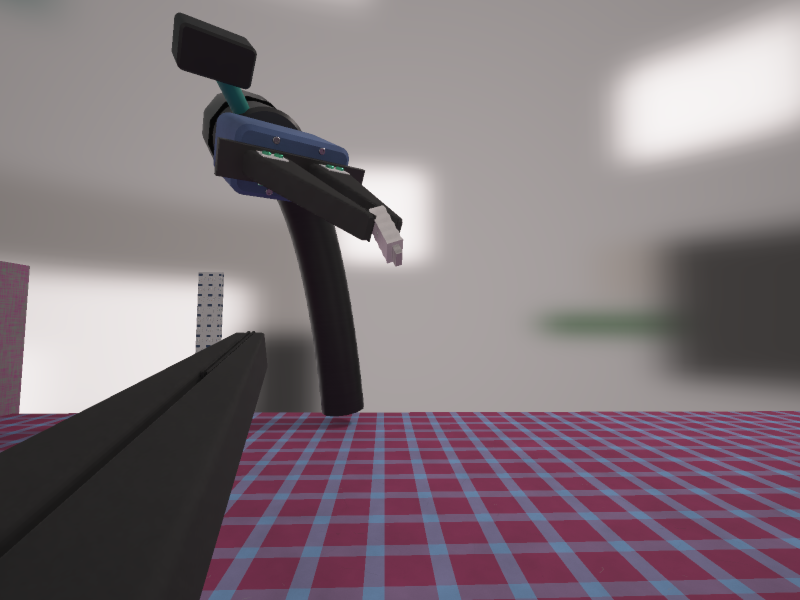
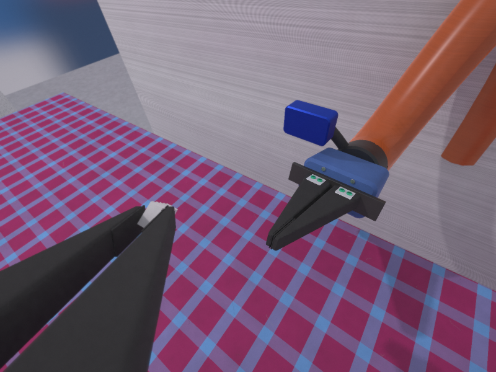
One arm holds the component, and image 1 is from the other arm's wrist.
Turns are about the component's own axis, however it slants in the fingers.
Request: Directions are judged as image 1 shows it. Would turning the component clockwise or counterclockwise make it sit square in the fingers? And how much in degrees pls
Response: Clockwise, 28°
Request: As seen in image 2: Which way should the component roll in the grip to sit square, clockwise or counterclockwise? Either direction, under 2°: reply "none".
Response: Counterclockwise
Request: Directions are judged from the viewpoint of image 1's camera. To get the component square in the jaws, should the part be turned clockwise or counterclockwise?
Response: Clockwise
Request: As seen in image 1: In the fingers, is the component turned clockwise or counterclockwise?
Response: Counterclockwise
